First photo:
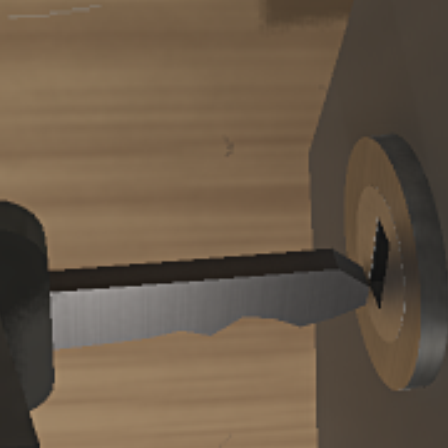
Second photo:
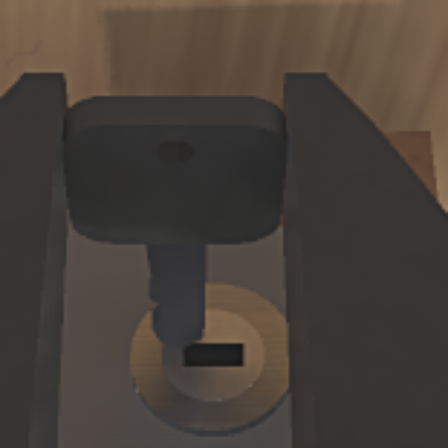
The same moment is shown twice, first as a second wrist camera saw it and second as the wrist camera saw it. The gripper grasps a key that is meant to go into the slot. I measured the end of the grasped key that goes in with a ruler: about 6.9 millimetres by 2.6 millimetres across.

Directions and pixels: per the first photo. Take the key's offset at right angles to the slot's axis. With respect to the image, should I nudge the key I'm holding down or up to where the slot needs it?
up
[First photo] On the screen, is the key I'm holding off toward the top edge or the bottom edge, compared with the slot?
bottom
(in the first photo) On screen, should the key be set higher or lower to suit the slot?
higher
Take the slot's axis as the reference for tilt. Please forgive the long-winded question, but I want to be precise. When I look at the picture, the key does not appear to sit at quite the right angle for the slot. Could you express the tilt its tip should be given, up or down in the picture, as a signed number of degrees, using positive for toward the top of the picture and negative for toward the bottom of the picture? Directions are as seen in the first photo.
+3°
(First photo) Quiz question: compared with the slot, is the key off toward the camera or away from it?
Away from it
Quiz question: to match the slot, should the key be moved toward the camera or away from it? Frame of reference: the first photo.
Toward it
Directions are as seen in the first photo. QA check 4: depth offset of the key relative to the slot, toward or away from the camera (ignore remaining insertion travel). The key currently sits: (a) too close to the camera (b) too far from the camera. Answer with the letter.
b
